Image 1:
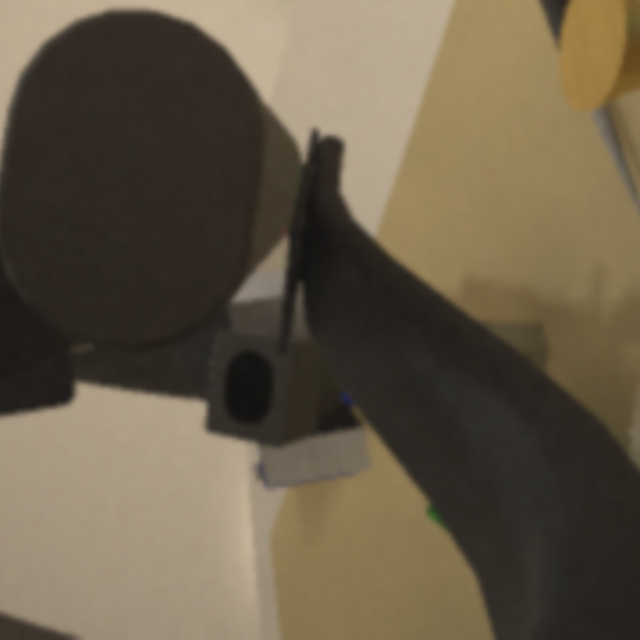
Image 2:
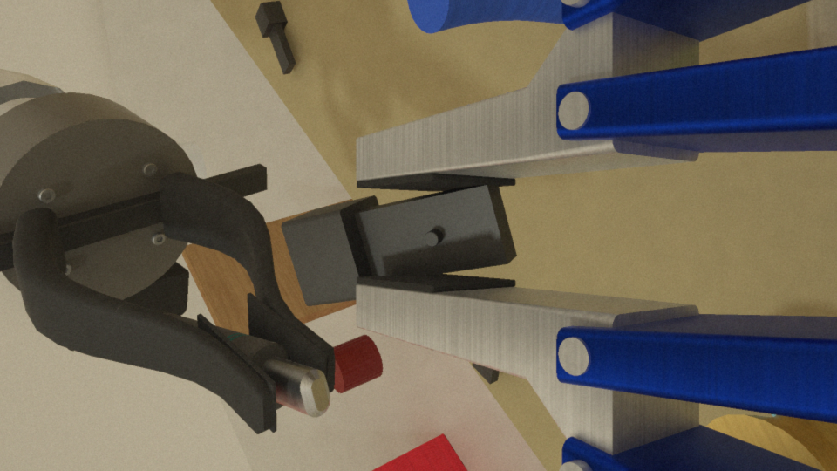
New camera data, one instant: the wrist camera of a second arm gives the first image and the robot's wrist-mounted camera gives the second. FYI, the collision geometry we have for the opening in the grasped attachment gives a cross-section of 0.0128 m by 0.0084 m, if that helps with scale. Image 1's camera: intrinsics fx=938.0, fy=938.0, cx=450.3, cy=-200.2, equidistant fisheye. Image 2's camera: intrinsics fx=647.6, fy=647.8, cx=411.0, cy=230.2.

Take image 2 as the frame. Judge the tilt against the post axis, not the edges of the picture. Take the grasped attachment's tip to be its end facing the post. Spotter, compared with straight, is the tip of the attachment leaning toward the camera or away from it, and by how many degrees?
Toward the camera, 12°
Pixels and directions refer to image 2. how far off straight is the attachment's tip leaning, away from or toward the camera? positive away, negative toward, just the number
-12°
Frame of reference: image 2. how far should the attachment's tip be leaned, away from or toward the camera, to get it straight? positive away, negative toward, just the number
+12°
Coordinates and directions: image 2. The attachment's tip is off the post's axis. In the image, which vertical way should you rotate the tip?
Up
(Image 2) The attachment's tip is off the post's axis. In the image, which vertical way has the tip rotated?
Down
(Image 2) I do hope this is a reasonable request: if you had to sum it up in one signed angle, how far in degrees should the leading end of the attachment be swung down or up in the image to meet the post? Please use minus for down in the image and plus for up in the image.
+15°
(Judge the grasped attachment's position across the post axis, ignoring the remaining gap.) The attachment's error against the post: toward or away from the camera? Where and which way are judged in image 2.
Toward
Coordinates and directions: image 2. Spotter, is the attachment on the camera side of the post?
Yes
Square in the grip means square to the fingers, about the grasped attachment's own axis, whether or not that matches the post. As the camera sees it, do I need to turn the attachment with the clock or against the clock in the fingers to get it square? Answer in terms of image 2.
with
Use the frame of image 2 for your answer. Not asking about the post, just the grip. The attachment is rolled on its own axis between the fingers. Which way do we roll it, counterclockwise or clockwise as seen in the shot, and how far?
Clockwise, 16°
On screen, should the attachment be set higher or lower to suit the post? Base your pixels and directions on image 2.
lower
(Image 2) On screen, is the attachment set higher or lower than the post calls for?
higher
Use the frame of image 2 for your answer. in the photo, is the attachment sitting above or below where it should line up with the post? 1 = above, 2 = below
1
